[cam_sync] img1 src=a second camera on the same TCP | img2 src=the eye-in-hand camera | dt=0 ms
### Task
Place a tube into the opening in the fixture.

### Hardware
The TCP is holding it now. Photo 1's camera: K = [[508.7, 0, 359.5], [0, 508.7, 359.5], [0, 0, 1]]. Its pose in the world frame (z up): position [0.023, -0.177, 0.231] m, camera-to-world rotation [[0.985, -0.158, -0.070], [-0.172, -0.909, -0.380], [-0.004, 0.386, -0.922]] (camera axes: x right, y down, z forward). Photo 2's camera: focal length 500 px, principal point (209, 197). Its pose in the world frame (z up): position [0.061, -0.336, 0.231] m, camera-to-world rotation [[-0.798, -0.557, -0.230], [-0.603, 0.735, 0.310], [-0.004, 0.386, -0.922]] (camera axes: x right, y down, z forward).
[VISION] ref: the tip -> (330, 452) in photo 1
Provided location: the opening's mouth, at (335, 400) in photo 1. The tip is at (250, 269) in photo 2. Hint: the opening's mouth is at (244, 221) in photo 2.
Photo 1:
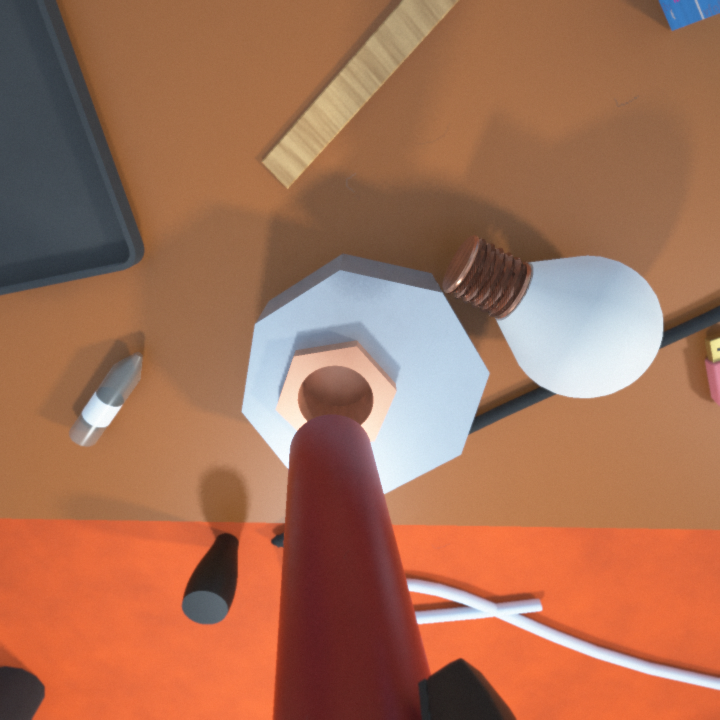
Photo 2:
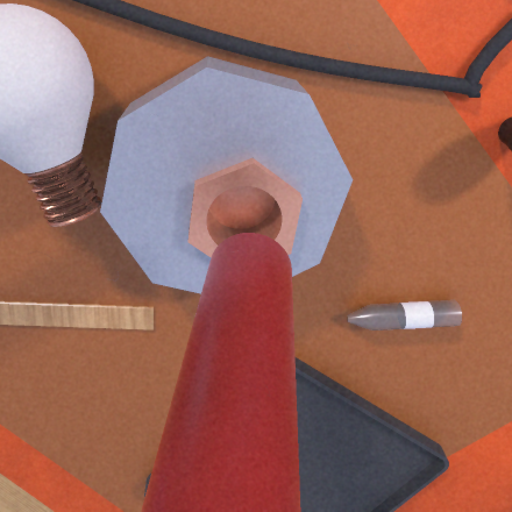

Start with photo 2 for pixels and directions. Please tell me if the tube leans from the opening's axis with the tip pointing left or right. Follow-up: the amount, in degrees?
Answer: 7 degrees right

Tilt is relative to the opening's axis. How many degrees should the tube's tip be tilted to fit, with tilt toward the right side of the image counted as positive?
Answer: -7°

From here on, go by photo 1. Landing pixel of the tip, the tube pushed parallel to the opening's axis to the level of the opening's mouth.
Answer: (336, 400)

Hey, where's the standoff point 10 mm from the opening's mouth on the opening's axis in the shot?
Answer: (334, 411)

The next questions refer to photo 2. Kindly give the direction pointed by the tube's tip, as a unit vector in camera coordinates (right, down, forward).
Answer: [0.13, -0.36, 0.92]

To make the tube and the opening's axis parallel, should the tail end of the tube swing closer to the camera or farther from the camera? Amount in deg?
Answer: 2 degrees farther

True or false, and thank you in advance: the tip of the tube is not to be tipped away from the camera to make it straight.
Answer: True

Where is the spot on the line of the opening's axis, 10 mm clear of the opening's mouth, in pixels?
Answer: (245, 231)

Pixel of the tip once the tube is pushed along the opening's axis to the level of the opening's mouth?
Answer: (243, 221)

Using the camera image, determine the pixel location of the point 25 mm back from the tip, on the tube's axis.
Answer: (245, 310)

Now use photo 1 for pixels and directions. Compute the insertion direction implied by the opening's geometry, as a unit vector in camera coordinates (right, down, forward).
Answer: [0.00, -0.39, 0.92]

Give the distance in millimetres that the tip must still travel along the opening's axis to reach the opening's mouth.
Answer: 39.5 mm

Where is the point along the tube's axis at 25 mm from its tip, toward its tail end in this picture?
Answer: (334, 491)
